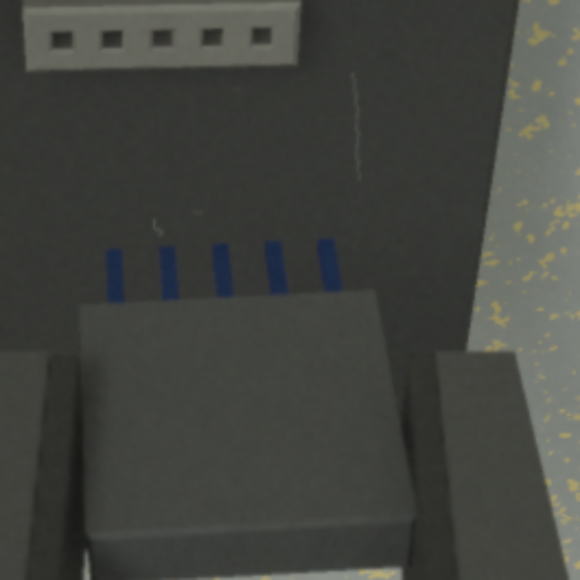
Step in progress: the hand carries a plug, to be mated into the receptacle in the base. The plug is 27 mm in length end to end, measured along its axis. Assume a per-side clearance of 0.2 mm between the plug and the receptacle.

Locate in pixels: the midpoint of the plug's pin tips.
(220, 249)

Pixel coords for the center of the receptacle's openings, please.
(162, 40)

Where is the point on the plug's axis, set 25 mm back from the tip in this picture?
(250, 532)

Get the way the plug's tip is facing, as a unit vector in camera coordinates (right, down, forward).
[-0.08, -0.72, 0.69]

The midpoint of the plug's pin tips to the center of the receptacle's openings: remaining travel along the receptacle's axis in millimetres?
16.2 mm

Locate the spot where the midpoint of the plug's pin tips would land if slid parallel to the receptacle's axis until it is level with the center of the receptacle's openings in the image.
(204, 104)

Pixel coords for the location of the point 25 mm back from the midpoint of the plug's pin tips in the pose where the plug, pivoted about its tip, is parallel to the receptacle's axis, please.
(250, 532)

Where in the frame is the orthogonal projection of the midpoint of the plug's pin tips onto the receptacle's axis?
(174, 184)

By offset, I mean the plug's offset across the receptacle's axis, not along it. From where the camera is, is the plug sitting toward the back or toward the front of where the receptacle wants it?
back

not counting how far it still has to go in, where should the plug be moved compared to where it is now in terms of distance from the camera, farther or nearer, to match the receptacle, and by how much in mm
nearer, 5.7 mm

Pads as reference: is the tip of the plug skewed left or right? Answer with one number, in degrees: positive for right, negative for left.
-4

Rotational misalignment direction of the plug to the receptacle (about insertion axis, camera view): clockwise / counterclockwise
counterclockwise

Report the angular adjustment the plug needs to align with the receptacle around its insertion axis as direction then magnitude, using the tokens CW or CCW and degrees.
CW 2
